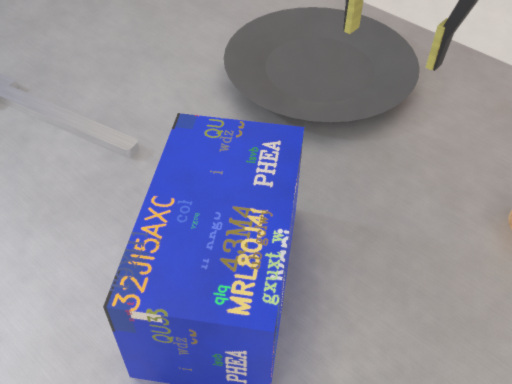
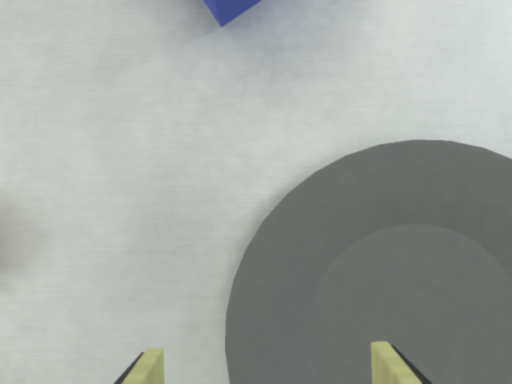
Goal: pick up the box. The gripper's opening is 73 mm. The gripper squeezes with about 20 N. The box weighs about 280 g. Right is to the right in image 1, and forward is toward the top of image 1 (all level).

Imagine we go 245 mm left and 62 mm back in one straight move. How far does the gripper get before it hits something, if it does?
All the way
